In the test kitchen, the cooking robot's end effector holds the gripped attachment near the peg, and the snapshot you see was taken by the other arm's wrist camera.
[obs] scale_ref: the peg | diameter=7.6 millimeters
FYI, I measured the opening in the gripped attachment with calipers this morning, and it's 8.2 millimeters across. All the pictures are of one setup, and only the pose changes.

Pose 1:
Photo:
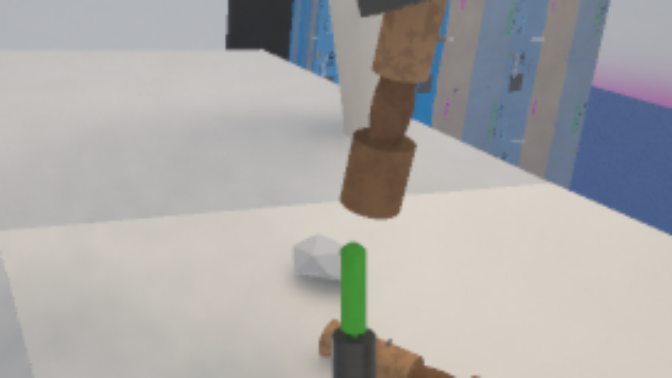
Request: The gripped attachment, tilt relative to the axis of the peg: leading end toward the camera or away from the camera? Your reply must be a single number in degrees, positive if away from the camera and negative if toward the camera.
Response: 8

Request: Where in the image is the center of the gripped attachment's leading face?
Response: (369, 205)

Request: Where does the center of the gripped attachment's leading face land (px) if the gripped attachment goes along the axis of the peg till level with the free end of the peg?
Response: (369, 233)

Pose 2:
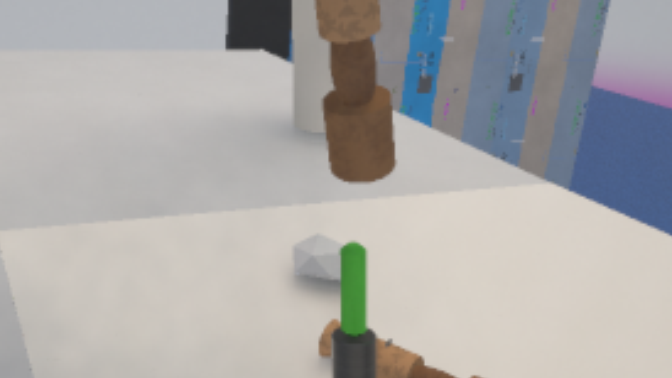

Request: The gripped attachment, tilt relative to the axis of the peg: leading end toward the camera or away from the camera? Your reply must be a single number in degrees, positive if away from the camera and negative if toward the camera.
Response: 18

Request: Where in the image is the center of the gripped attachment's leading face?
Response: (362, 165)

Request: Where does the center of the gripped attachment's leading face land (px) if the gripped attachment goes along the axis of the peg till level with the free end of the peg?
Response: (363, 246)

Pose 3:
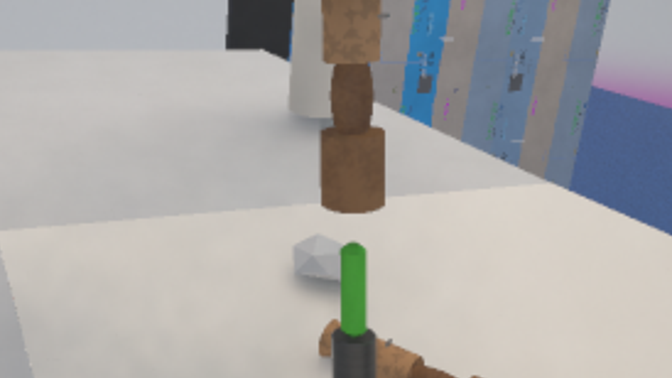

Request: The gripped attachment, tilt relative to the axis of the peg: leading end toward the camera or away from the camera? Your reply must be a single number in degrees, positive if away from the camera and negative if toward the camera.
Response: 0

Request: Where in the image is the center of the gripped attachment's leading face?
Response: (352, 204)

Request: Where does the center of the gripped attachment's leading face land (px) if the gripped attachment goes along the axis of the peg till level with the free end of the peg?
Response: (353, 244)

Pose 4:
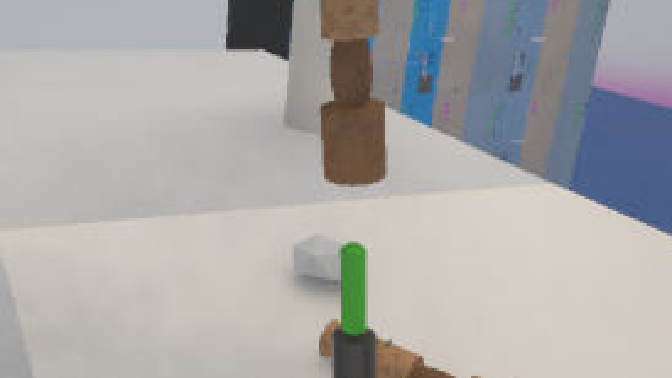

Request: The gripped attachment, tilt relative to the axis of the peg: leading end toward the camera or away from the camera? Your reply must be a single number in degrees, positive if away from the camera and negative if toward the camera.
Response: 4

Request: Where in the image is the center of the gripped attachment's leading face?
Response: (354, 175)

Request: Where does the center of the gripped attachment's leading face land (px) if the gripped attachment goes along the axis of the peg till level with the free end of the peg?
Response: (355, 235)

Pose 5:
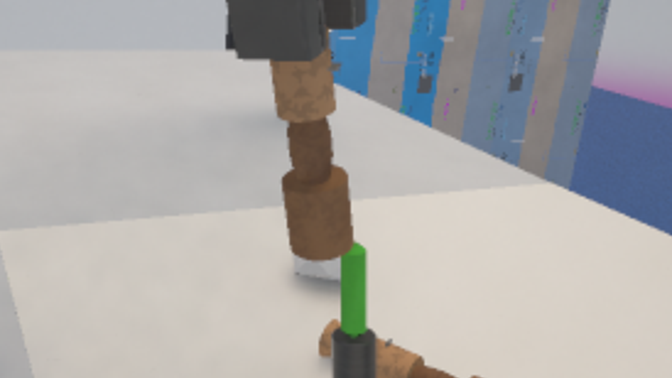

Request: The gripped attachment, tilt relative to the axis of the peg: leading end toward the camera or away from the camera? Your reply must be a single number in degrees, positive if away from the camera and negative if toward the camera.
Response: 11

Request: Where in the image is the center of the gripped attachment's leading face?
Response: (321, 244)

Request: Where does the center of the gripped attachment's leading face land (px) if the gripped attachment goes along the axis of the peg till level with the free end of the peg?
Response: (322, 252)

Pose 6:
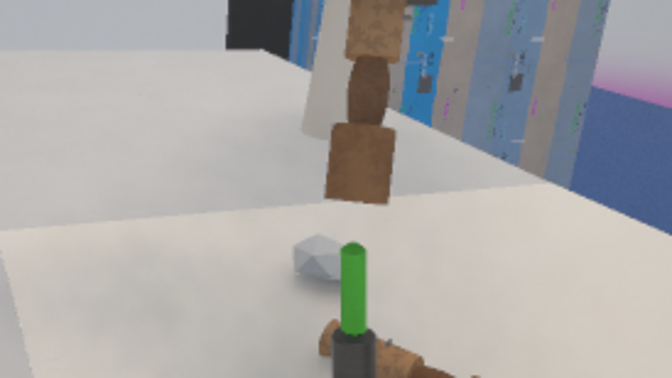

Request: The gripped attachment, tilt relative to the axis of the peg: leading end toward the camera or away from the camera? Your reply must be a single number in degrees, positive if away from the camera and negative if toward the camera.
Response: -19

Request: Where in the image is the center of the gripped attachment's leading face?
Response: (355, 201)

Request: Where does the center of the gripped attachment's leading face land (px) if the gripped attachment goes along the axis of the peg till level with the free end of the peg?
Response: (356, 246)

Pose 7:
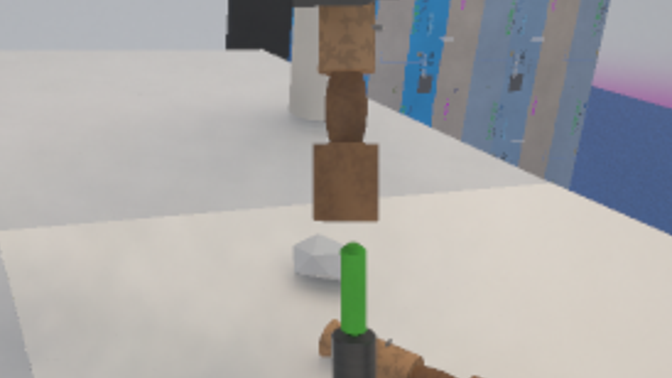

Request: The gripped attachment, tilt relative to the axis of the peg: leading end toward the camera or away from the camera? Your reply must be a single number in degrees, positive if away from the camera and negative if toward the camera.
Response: -16

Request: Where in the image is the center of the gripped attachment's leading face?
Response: (345, 220)

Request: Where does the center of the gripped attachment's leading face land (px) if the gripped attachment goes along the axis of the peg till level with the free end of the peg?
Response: (345, 254)
